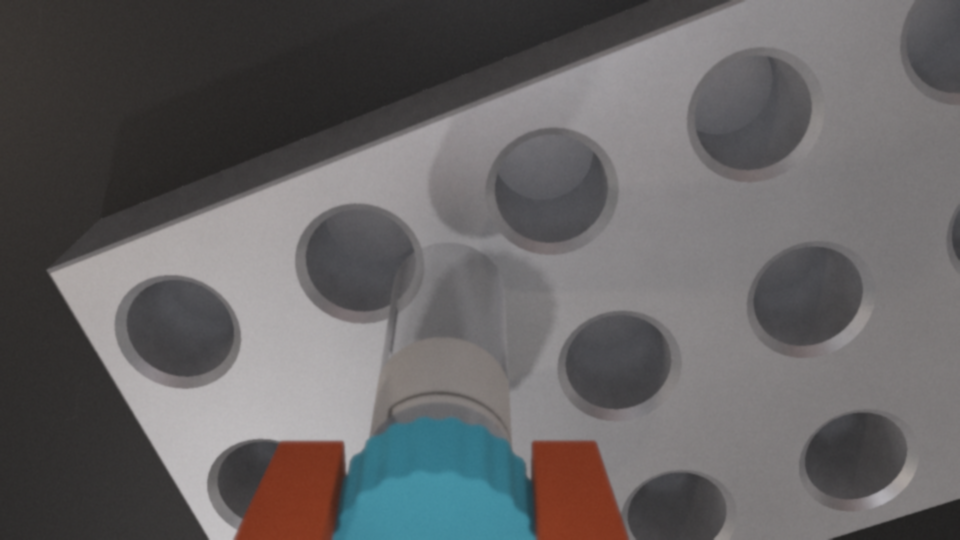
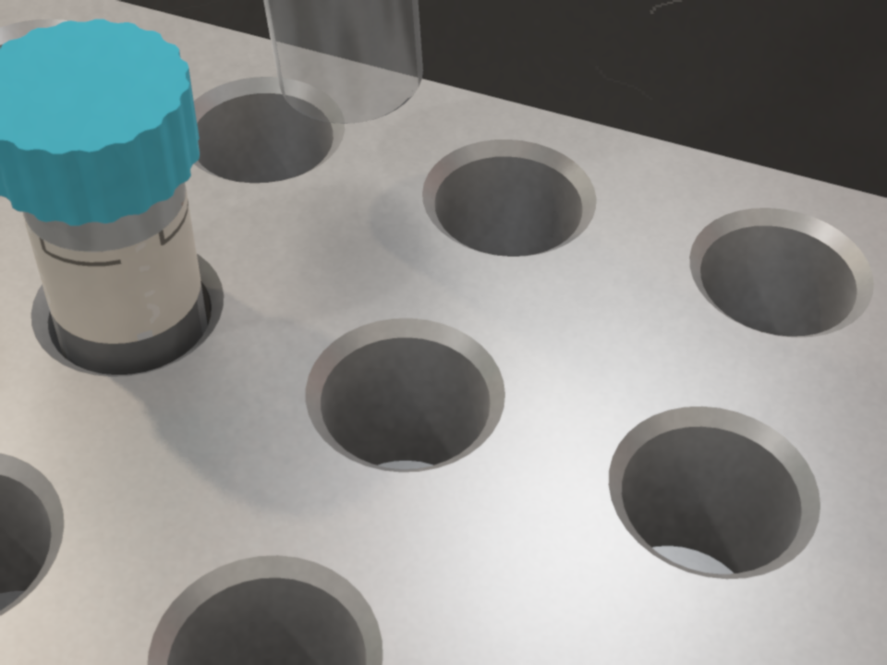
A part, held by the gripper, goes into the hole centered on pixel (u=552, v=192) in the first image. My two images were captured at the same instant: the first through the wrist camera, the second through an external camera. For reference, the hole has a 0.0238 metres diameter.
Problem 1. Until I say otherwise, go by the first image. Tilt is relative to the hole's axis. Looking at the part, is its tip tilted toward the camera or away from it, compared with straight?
toward

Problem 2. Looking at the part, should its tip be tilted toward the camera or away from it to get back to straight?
away

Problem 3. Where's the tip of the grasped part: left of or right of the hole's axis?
left

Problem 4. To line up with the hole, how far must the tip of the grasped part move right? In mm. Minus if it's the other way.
22

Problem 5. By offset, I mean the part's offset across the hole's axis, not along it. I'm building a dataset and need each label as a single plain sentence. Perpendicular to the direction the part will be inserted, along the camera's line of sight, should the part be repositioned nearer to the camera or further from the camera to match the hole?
It should be repositioned nearer to the camera.

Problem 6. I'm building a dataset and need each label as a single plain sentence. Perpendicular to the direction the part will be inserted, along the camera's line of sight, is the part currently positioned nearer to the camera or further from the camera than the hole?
It is positioned further from the camera.
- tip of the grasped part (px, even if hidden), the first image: (448, 289)
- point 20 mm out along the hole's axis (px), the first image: (558, 224)
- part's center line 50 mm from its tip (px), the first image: (440, 448)
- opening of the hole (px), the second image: (509, 195)
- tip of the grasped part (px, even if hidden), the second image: (351, 78)
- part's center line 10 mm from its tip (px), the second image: (344, 26)
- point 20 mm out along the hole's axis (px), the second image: (517, 95)
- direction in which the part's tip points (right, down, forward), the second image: [0.04, 0.61, 0.79]
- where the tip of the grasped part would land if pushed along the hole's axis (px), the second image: (354, 175)
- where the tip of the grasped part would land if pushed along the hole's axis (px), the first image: (451, 254)

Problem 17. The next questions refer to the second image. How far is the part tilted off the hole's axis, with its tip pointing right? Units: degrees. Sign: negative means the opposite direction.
3.7

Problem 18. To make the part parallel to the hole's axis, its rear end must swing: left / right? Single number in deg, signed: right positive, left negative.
3.7
